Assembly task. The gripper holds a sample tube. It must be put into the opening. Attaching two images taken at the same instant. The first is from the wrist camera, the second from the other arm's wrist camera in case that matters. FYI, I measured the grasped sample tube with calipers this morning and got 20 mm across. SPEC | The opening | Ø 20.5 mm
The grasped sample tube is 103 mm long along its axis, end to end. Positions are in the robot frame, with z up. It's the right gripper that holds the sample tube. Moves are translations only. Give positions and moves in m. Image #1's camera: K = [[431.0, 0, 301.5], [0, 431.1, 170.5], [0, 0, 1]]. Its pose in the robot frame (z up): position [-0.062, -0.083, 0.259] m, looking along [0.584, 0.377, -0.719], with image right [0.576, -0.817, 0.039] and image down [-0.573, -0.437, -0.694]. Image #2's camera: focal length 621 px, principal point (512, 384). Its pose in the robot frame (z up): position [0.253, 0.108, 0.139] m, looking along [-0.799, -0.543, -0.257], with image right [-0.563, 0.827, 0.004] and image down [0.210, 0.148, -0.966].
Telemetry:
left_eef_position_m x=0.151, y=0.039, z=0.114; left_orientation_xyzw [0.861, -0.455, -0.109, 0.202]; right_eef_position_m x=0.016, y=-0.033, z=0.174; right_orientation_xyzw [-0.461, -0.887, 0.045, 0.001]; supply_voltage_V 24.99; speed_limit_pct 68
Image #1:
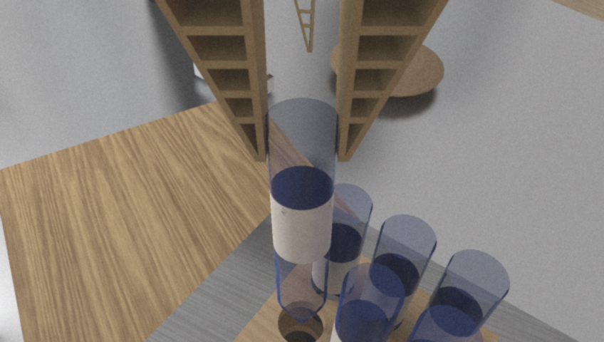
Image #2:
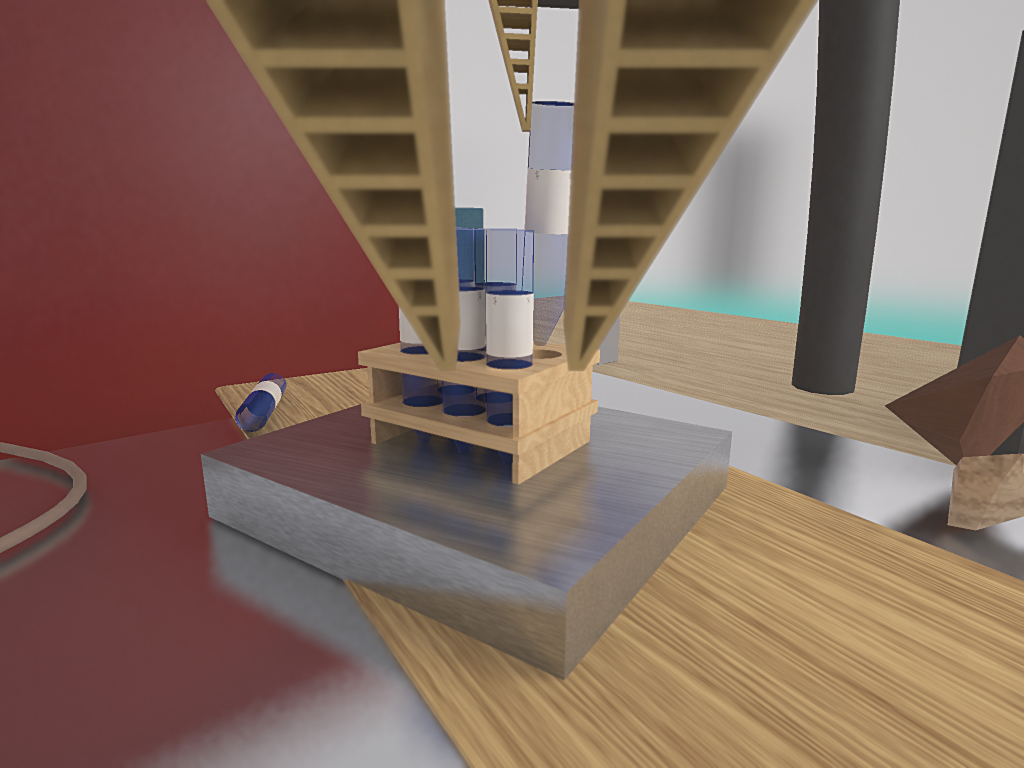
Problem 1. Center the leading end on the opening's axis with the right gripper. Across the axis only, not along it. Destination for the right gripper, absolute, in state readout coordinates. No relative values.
x=0.016, y=-0.033, z=0.174

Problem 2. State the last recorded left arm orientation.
[0.861, -0.455, -0.109, 0.202]
